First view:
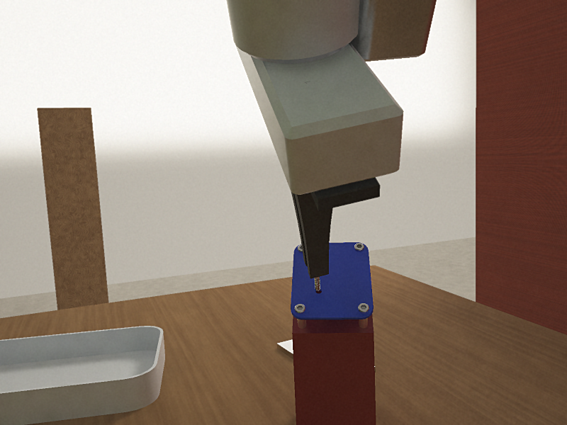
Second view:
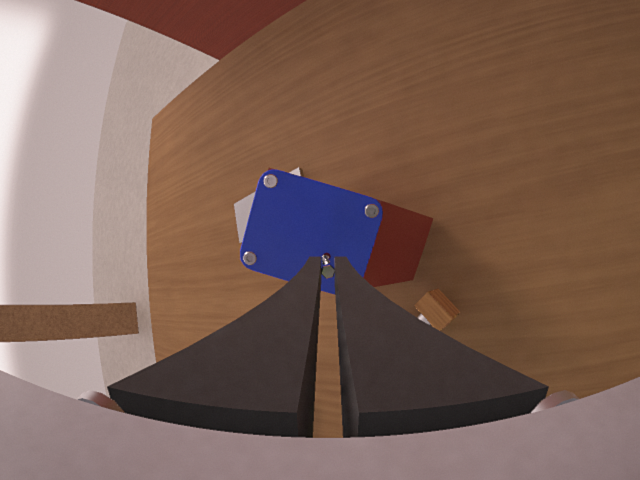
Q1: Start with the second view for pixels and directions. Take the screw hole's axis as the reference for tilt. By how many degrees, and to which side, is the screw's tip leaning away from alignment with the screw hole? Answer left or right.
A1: 3 degrees, left
